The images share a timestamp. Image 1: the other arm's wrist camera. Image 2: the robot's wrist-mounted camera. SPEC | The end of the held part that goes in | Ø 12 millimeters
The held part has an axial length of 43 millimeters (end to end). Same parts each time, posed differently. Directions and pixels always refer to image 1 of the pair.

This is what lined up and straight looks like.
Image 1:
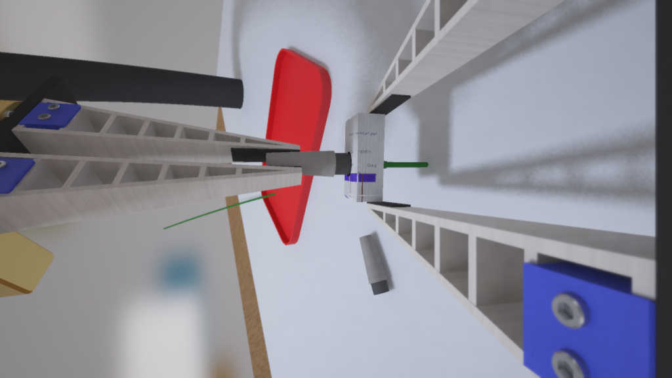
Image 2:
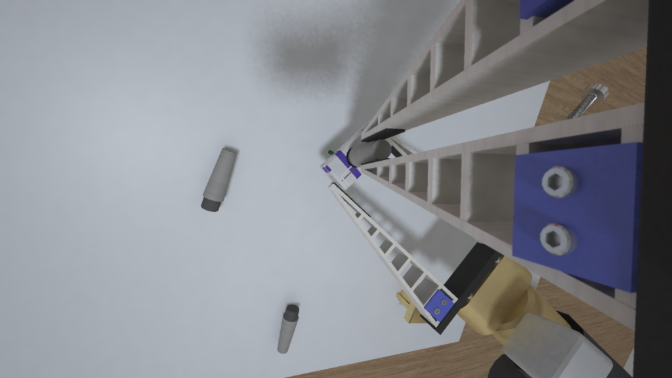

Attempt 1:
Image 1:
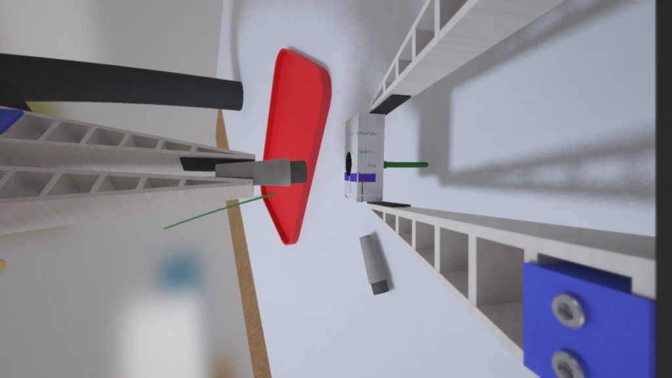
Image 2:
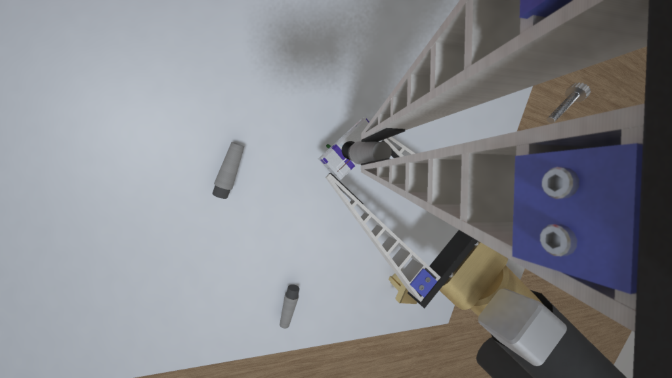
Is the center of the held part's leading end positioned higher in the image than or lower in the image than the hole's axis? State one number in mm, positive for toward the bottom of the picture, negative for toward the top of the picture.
4.5
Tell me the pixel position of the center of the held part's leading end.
(305,171)

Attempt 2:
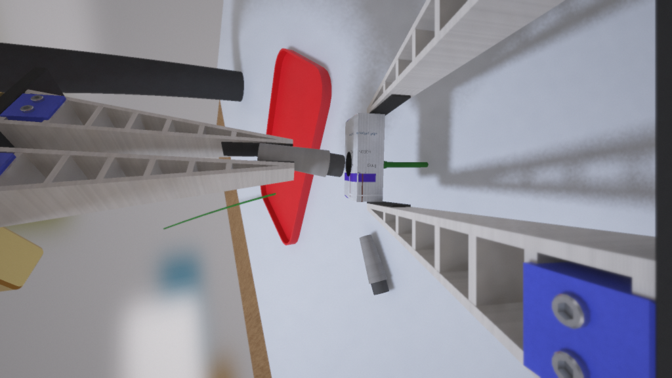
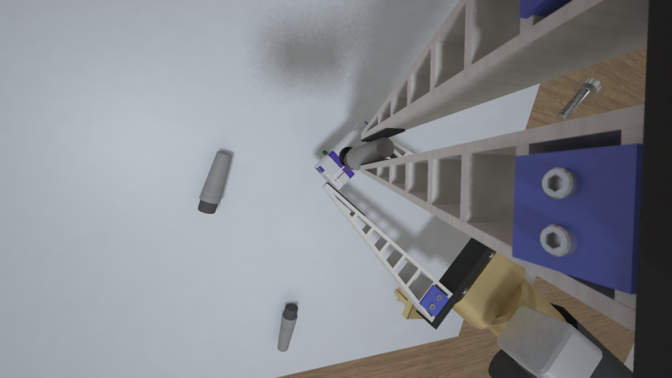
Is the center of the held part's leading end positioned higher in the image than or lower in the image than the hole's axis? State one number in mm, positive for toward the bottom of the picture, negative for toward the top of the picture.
1.2
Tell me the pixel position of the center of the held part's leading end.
(342,166)

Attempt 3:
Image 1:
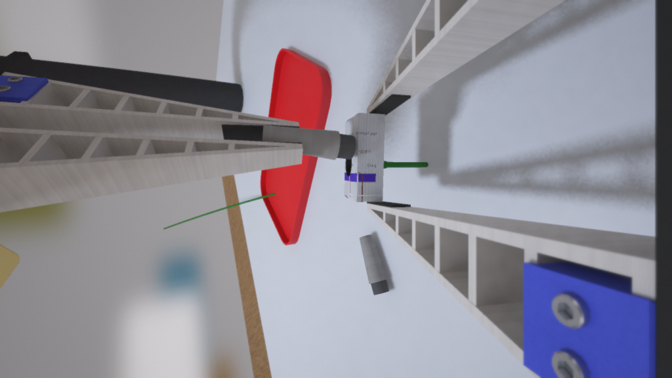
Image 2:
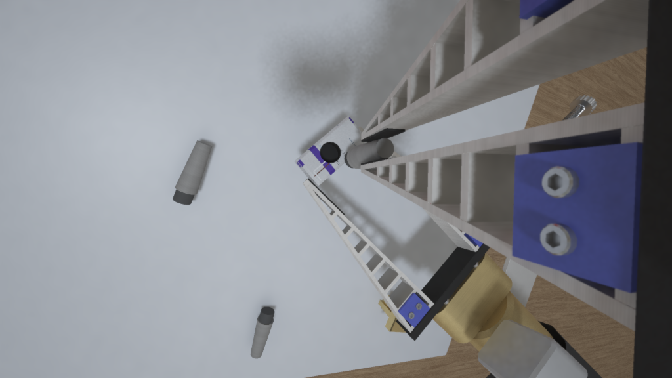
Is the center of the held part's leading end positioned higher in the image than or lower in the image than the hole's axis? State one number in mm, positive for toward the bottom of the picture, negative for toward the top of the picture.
-8.6
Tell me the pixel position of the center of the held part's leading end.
(352,147)
